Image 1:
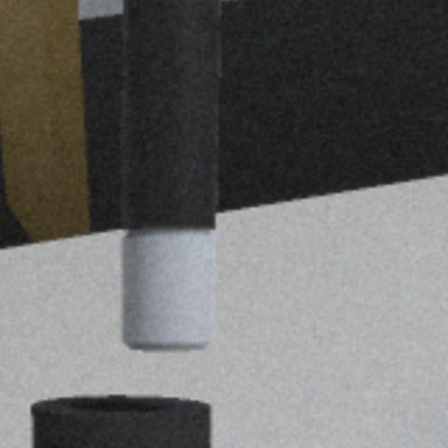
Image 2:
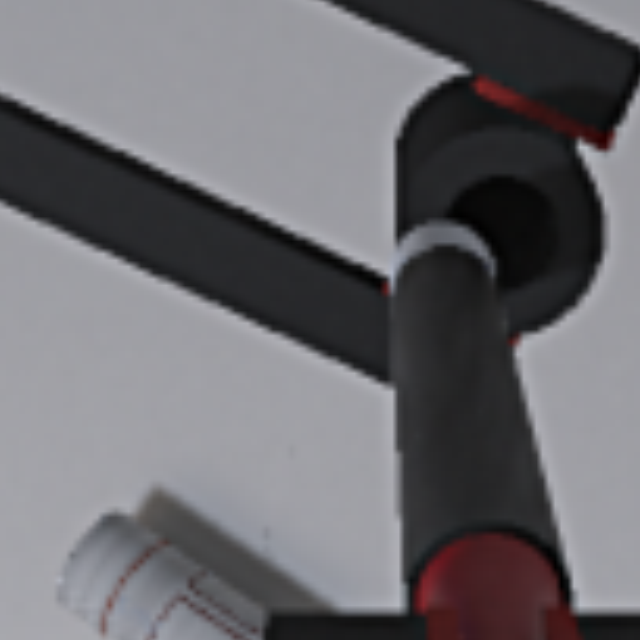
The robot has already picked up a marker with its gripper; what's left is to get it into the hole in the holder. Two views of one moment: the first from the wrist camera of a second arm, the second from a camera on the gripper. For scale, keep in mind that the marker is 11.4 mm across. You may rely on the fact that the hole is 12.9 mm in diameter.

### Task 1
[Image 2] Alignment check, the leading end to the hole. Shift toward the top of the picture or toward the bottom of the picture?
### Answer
Up

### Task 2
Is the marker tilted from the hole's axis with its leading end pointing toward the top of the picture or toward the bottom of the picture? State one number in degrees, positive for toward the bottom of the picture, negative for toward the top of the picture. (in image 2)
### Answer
0

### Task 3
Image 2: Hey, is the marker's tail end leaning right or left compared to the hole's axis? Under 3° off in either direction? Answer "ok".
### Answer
ok

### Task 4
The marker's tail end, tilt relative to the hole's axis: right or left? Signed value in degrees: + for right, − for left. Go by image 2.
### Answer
0
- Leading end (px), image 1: (166, 348)
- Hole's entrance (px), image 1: (121, 405)
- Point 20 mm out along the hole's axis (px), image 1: (123, 247)
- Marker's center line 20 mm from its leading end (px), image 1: (169, 181)
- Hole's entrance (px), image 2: (500, 235)
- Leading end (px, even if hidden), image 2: (440, 273)
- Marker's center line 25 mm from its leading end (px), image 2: (447, 321)
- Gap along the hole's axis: 7.7 mm
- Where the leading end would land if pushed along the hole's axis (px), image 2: (439, 259)
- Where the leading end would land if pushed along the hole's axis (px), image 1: (165, 410)
